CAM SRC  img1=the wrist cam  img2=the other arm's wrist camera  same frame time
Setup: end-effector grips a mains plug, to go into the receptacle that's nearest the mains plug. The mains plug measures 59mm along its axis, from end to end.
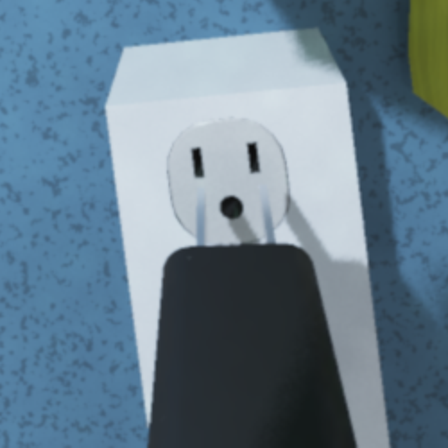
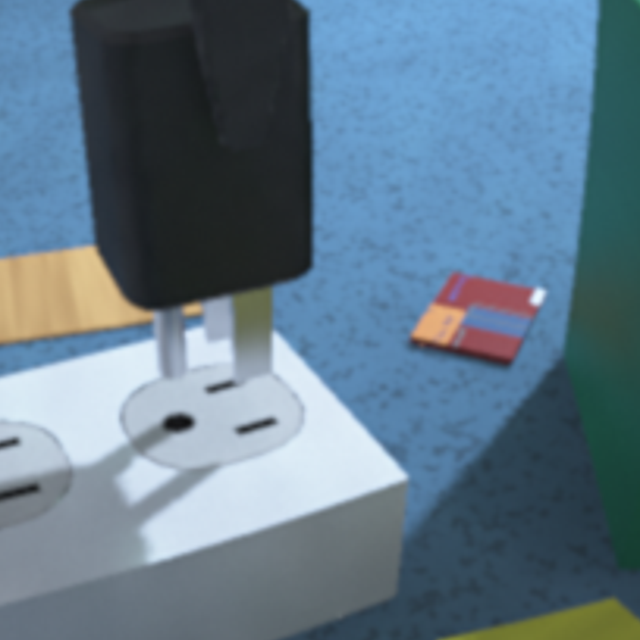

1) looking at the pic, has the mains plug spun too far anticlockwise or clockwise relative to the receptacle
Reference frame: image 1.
clockwise

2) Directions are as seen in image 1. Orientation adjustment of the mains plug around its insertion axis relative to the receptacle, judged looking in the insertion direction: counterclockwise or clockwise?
counterclockwise

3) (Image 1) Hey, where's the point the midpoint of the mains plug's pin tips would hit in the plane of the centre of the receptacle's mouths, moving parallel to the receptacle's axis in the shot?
(231, 184)

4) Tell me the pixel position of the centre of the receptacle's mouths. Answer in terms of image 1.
(228, 182)

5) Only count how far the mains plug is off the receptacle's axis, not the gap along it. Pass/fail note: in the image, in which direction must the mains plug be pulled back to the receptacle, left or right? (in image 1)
Left

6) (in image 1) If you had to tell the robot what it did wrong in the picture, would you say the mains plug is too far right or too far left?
I'd say it's too far right.

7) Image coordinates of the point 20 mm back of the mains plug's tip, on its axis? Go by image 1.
(242, 329)

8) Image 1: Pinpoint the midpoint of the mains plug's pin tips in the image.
(234, 223)

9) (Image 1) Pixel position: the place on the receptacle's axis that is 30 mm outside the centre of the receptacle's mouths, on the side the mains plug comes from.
(237, 325)

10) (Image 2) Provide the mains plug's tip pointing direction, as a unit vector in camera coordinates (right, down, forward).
[0.09, 0.91, 0.41]

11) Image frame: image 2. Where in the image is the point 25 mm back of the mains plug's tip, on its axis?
(200, 224)

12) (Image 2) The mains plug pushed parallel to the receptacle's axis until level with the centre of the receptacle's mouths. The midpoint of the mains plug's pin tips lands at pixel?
(210, 416)

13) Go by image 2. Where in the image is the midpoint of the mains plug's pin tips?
(208, 364)

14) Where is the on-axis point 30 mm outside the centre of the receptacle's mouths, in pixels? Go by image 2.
(203, 253)

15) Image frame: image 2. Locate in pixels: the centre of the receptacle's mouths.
(211, 413)

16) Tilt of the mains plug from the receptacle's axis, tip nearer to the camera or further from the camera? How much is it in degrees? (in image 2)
0°
